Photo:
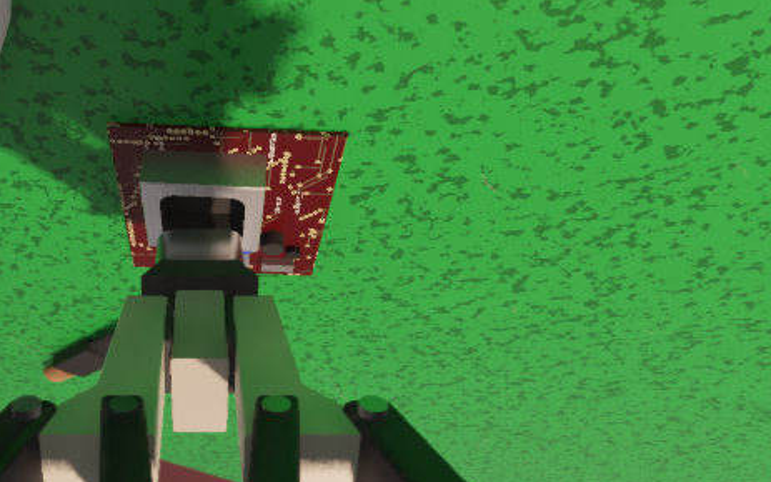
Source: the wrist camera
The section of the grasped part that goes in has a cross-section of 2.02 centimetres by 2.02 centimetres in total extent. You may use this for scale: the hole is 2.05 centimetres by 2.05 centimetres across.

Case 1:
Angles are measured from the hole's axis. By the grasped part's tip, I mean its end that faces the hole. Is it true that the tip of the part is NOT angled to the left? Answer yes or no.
no

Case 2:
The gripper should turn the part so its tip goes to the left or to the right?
So the tip goes to the right.

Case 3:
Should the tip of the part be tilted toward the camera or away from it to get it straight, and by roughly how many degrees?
Toward the camera, 21°

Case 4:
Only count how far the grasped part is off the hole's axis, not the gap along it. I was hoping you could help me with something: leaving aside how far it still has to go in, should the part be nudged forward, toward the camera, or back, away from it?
forward
